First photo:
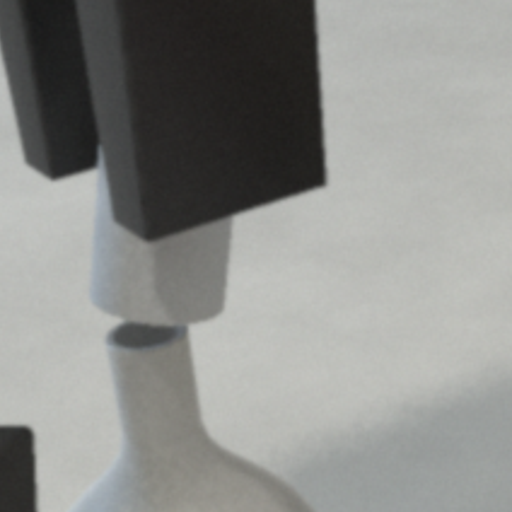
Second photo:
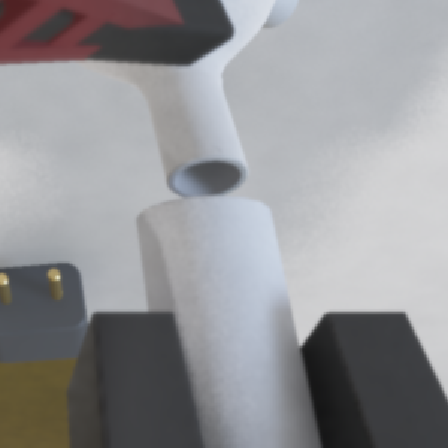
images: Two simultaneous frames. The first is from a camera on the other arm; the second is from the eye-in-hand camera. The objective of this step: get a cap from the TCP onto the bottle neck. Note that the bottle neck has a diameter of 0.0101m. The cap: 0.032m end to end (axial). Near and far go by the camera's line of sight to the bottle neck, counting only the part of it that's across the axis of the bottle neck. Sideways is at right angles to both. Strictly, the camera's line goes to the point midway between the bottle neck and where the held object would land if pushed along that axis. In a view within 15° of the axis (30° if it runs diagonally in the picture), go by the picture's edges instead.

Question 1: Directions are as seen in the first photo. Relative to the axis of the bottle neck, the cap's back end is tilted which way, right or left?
right
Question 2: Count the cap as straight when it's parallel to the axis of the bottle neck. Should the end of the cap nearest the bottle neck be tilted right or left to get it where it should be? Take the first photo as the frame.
right
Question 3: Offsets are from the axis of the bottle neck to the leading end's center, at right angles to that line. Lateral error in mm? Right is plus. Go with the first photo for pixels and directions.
1.9 mm
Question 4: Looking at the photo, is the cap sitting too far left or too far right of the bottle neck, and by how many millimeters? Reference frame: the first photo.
Too far right, 1.9 mm
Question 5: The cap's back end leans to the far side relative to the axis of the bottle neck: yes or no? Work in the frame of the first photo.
yes
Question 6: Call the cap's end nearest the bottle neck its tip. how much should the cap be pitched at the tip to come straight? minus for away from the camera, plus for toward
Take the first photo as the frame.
-4.8°
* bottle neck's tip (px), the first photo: (146, 332)
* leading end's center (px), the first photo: (157, 302)
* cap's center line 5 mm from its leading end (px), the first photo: (160, 262)
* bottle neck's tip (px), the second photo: (207, 179)
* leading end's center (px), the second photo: (201, 214)
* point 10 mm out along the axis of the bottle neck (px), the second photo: (229, 254)
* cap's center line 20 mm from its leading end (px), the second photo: (233, 396)
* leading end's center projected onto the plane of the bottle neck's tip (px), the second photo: (194, 185)
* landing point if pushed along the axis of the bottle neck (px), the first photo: (162, 332)
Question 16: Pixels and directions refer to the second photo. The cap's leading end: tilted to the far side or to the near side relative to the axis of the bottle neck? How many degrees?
near side, 12.8°
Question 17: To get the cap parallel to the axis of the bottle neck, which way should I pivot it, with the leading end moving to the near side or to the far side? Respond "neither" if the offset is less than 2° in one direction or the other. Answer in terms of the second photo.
far side
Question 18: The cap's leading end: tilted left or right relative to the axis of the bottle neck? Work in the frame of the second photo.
right
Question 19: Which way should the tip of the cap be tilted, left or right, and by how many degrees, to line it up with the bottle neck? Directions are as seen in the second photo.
Left, 5.4 degrees
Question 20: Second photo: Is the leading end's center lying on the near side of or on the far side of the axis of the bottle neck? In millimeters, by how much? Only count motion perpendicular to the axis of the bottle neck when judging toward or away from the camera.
far side, 0.8 mm
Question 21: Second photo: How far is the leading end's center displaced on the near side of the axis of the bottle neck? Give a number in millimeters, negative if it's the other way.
-0.8
